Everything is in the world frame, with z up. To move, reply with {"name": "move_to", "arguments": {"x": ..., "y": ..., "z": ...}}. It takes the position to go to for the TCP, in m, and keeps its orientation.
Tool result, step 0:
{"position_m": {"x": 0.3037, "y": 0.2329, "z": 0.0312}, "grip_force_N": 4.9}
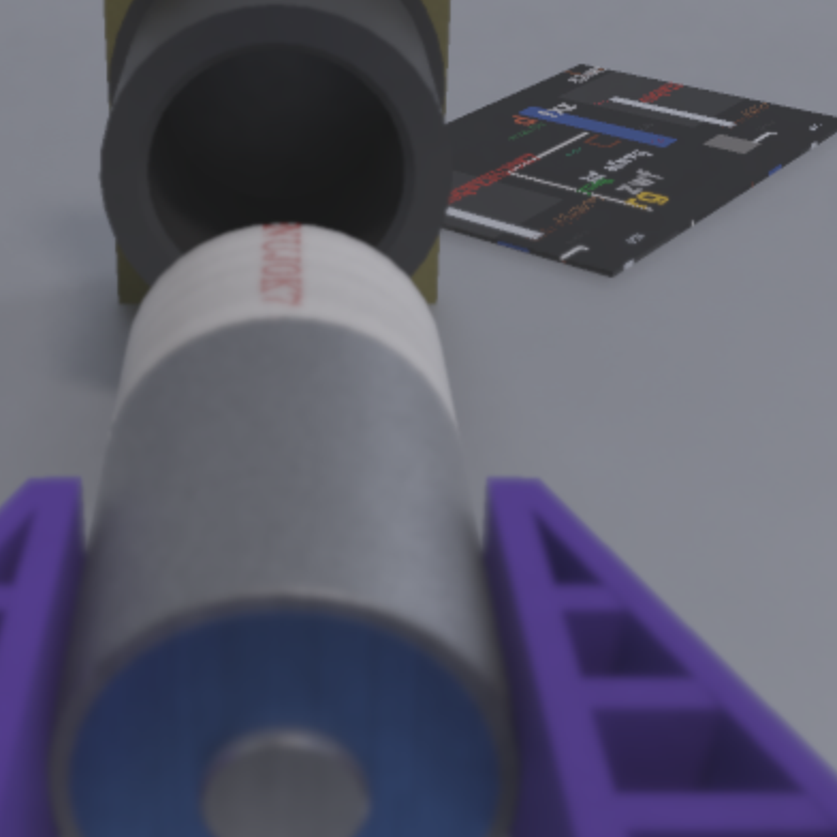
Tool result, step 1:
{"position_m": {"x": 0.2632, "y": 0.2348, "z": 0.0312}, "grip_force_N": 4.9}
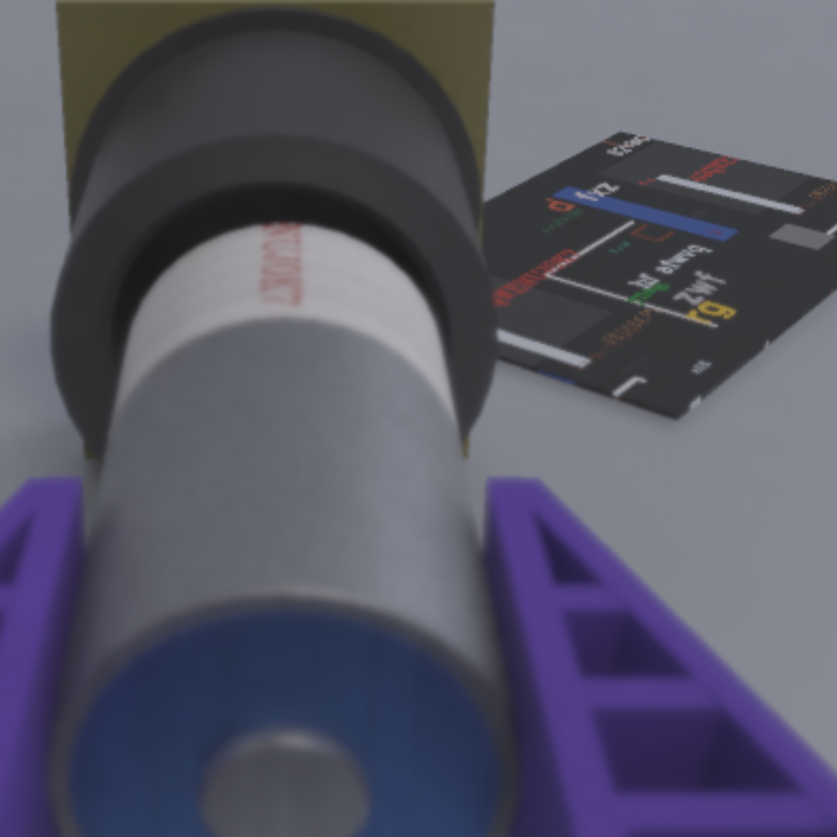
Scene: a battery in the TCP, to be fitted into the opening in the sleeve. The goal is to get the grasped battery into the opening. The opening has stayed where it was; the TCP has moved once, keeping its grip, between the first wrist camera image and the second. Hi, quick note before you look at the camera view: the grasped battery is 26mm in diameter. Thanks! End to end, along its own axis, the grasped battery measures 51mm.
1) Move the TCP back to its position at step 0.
{"name": "move_to", "arguments": {"x": 0.3037, "y": 0.2329, "z": 0.0312}}
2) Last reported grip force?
4.9 N
